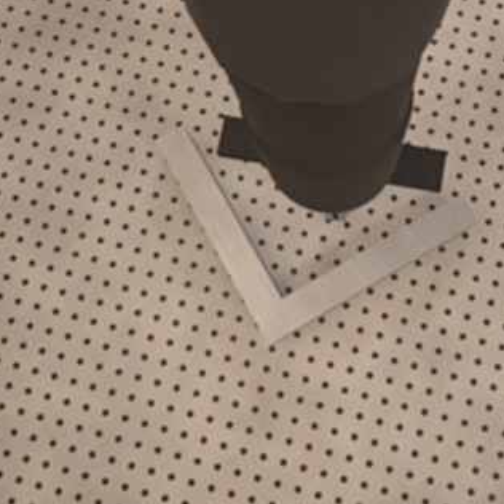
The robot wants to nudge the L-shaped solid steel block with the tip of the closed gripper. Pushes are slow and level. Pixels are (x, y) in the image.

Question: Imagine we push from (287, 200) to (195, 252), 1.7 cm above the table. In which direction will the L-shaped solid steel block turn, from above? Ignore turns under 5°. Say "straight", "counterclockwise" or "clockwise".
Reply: counterclockwise

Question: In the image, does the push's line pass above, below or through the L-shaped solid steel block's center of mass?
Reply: Above it

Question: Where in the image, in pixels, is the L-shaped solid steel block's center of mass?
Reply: (298, 247)

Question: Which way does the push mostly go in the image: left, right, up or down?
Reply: left
